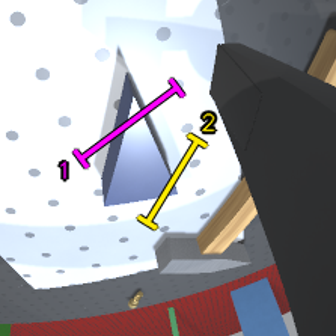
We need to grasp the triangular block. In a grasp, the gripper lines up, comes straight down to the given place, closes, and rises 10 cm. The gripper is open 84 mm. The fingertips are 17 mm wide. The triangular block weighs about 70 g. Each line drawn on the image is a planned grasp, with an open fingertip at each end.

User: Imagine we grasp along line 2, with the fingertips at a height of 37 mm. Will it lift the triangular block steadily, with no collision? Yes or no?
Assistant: No
